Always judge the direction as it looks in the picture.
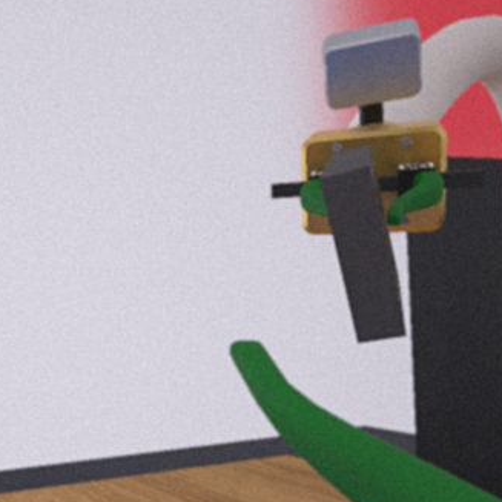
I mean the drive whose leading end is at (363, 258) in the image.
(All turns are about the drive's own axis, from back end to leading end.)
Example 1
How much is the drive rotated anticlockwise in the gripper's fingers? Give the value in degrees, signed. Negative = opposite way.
11
